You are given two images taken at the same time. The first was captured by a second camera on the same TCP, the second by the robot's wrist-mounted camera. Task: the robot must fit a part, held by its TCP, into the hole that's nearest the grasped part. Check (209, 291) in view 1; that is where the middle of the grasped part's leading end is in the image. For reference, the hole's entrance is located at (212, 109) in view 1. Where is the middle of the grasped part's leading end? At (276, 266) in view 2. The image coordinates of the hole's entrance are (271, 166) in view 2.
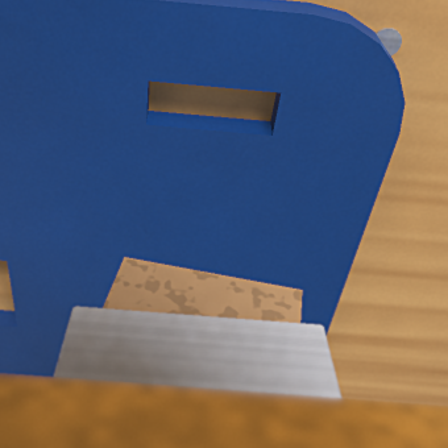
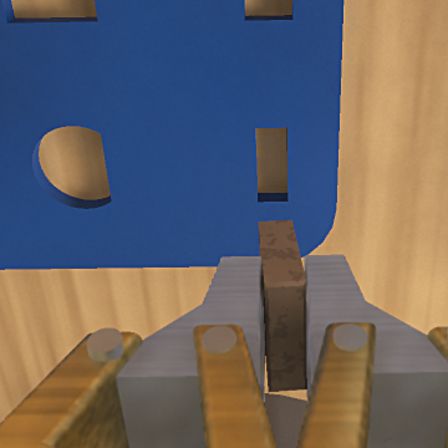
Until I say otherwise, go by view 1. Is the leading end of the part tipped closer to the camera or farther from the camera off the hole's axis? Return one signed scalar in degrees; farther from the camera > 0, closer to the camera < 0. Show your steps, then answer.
If it were straight, the part would be seen about 47° from end-on
It's seen about 42° from end-on
Its tail end leans 47 - 42 = 5° closer to the camera, so its leading end points farther from the camera
So: 5
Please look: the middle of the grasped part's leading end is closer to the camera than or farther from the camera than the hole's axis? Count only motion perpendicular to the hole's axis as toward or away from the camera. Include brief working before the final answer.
View 1: leading end at (209, 291), hole at (212, 109)
View 2: leading end at (276, 266), hole at (271, 166)
Let g be the gap along the axis, d the offset away from view 1's camera, and s the offset to the right in view 1
s ≈ -0.1 mm
In view 1 it looks 20.8 mm out along the axis: 0.5 g + 0.87 d = 20.8
In view 2 it looks 1.1 mm across the axis (right is positive): -0.99 d + 0.13 s = 1.1
Solving: g = 43.6 mm, d = -1.1 mm
So: Closer
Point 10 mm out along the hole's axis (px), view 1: (211, 141)
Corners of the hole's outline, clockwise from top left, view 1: (148, 81), (281, 92), (272, 135), (146, 124)
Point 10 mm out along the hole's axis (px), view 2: (271, 184)
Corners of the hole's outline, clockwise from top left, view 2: (254, 128), (287, 127), (287, 201), (257, 202)
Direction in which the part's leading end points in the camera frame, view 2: [-0.07, -0.29, 0.95]
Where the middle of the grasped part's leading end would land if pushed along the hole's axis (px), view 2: (276, 165)
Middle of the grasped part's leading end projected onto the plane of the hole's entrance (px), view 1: (211, 103)
